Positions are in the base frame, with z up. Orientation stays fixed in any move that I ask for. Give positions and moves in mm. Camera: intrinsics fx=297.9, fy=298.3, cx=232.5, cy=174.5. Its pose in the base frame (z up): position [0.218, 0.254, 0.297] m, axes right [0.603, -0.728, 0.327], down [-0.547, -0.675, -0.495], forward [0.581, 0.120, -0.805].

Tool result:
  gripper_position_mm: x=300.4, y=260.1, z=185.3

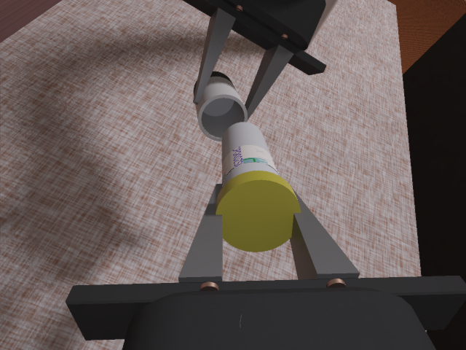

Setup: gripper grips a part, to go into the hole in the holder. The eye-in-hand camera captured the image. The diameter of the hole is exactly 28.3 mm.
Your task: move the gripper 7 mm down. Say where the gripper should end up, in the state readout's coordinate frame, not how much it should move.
x=300.4, y=260.1, z=178.3
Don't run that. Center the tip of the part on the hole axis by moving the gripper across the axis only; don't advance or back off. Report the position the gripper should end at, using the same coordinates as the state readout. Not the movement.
x=294.0, y=273.5, z=193.3
